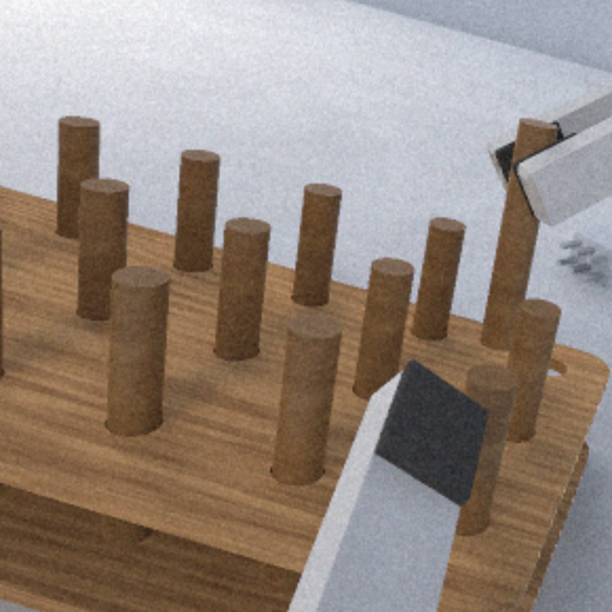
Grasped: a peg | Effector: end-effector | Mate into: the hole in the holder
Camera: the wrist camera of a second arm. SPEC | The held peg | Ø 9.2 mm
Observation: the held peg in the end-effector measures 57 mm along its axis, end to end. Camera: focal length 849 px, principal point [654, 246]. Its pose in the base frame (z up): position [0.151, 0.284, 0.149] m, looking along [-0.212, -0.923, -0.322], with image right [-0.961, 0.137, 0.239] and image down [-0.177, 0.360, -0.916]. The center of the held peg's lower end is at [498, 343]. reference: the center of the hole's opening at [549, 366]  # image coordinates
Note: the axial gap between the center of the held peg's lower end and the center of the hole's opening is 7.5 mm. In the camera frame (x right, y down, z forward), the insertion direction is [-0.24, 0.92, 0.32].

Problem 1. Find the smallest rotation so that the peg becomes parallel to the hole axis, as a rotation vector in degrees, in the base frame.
[-2, -1, 0]
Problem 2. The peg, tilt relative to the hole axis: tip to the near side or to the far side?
near side
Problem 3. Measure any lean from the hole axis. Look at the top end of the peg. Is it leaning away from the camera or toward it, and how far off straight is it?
Away from the camera, 2 degrees
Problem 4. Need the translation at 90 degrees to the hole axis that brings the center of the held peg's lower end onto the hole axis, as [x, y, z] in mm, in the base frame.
[-14.8, -5.7, 0.0]
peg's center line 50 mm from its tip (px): [533, 152]
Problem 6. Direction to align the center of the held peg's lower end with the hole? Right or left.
right
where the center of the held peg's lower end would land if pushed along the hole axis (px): [492, 369]
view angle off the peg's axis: 65 degrees
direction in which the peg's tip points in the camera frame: [-0.22, 0.93, 0.29]
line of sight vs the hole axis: 62 degrees
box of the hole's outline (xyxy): [531, 357, 567, 375]
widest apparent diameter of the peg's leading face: 37 px
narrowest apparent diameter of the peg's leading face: 15 px
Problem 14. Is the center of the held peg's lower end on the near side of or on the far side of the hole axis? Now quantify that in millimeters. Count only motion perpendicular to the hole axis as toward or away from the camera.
near side, 7.1 mm
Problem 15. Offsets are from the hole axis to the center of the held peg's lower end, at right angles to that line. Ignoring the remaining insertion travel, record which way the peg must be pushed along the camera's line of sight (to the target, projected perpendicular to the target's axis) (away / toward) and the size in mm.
Away, 7.1 mm
